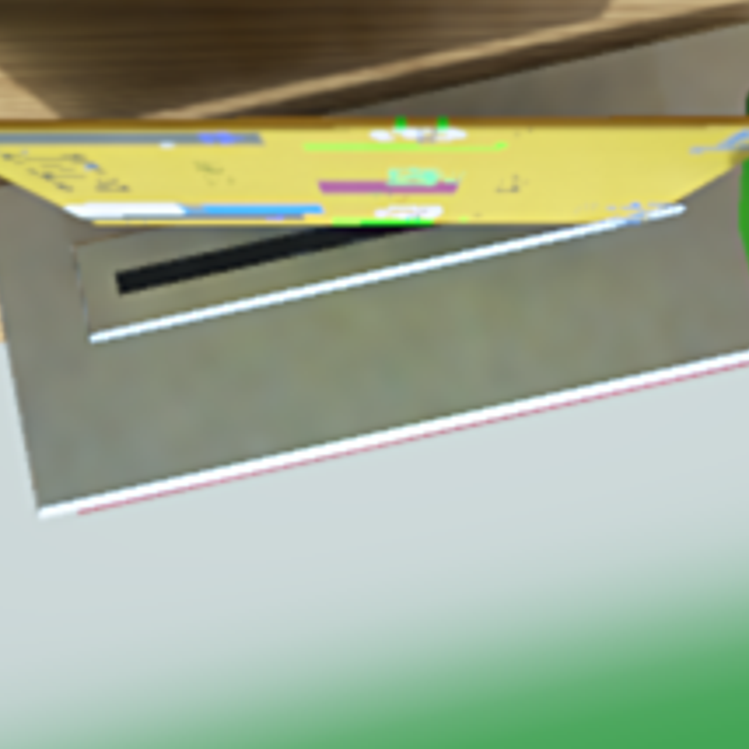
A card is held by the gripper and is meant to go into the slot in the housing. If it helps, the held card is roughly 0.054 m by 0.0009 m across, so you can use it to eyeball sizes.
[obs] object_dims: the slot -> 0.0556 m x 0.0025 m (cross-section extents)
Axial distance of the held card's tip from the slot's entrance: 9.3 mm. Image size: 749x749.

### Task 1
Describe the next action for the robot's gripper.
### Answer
Roll the card 12° counterclockwise, as seen from its rear end. Shift the card 0.8 mm right. Then push it straight in.
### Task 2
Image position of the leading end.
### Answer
(369, 218)
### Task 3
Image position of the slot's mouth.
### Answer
(378, 226)
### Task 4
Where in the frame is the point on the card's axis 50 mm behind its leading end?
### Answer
(363, 175)
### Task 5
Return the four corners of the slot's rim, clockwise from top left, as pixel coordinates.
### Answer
(114, 272), (635, 157), (640, 181), (118, 295)
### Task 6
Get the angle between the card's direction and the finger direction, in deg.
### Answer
34°
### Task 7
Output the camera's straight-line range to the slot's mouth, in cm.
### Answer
23.1 cm
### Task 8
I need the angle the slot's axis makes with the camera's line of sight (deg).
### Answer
4°
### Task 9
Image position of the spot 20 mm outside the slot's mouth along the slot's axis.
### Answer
(374, 213)
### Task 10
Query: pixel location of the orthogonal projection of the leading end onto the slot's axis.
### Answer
(376, 220)
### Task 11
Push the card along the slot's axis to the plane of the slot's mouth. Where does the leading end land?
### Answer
(370, 224)
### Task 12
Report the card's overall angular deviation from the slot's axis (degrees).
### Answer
1°
